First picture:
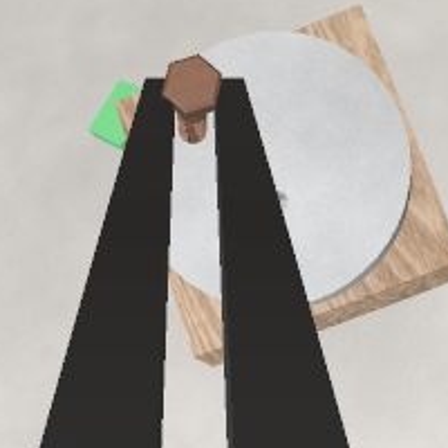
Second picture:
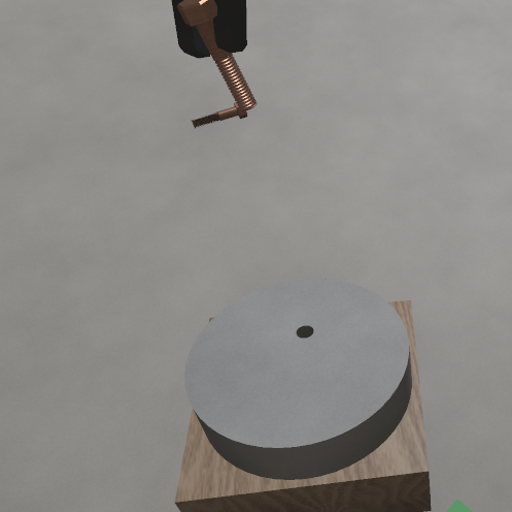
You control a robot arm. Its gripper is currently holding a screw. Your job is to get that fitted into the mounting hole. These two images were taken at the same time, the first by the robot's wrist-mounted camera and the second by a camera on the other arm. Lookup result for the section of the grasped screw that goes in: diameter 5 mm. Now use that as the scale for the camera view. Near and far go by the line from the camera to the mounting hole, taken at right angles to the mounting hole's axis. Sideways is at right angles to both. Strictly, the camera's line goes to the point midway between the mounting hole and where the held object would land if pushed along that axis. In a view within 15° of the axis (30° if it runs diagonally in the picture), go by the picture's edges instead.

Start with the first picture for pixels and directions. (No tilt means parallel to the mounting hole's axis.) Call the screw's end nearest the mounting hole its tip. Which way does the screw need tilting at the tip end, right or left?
Right
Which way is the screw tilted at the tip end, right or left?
Left
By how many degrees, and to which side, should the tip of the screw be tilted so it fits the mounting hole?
14° to the right
